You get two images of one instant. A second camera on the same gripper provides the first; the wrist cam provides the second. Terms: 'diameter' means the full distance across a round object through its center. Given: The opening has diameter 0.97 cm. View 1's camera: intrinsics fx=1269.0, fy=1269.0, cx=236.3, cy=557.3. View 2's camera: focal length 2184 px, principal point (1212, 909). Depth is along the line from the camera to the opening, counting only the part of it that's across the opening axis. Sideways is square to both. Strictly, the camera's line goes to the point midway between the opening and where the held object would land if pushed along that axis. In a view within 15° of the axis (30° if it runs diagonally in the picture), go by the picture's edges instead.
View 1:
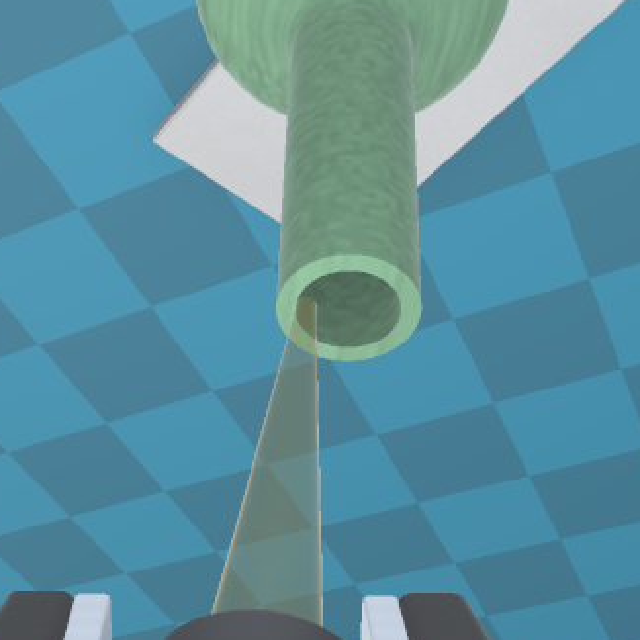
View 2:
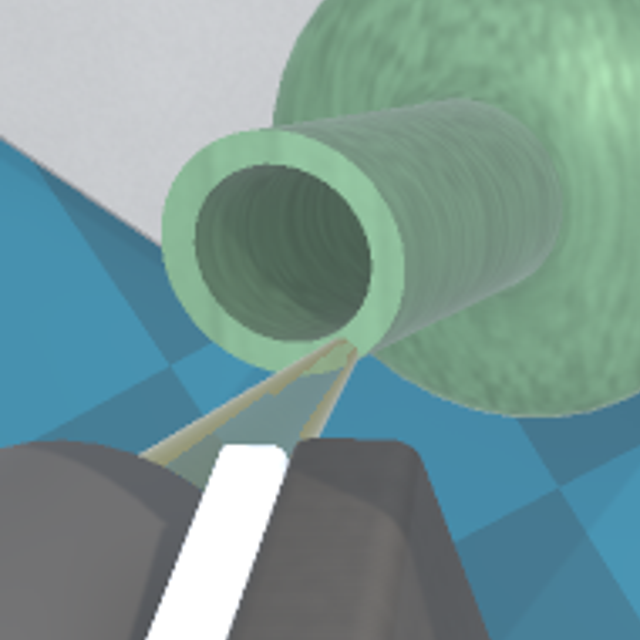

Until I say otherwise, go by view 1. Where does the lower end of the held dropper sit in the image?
(306, 304)
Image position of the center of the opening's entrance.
(348, 310)
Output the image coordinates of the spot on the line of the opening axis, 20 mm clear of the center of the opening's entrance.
(346, 480)
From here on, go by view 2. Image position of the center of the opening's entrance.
(283, 254)
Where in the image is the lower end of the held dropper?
(342, 352)
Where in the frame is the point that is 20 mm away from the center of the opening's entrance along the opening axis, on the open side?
(141, 299)
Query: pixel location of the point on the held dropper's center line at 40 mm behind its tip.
(98, 614)
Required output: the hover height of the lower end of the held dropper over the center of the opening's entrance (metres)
0.0045 m
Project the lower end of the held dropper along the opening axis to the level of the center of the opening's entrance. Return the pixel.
(367, 341)
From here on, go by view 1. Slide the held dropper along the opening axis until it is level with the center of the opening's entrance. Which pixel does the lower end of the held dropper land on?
(307, 269)
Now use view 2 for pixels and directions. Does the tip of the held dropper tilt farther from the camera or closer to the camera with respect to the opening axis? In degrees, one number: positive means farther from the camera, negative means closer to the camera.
1
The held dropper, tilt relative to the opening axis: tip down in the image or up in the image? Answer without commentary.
Up
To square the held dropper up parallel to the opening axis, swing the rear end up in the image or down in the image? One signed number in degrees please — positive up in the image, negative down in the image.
7
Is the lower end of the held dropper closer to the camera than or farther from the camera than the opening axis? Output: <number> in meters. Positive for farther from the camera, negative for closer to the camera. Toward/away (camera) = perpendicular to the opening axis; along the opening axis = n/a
-0.0021
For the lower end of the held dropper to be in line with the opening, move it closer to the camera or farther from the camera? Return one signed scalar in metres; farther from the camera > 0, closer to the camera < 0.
0.0021
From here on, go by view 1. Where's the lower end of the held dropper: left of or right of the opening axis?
Left
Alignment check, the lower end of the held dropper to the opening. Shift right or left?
Right
